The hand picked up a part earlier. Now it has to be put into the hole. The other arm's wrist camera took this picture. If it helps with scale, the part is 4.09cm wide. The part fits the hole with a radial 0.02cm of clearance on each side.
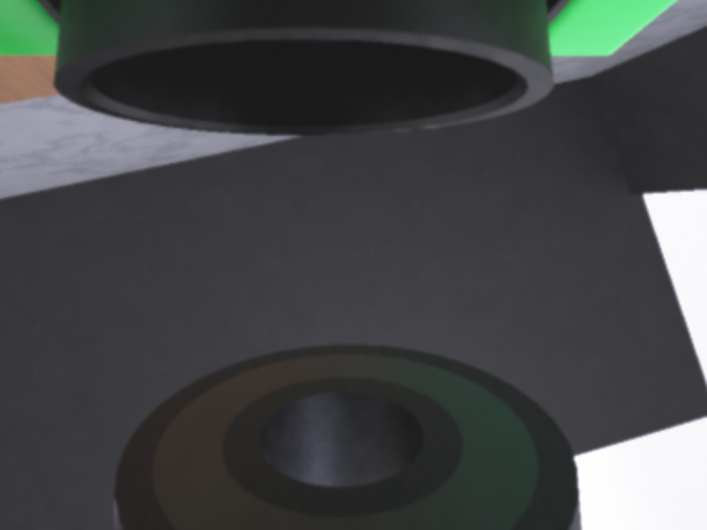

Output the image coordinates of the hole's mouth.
(303,103)

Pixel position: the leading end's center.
(340,432)

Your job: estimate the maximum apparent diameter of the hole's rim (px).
428 px

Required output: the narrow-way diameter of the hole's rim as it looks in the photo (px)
90 px

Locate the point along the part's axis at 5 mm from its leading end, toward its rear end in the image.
(343,486)

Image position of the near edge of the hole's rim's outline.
(294,42)

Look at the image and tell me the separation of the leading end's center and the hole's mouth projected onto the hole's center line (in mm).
31.4 mm

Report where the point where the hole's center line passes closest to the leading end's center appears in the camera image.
(303,443)

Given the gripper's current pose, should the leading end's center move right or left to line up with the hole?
left

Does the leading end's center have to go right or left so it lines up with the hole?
left

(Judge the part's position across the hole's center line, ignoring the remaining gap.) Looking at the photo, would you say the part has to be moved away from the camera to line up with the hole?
No

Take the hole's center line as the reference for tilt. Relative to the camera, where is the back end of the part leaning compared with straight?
Away from the camera

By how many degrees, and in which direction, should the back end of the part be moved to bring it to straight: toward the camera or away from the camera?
10°, toward the camera

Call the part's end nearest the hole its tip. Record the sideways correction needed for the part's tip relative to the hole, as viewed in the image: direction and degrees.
Right, 3°
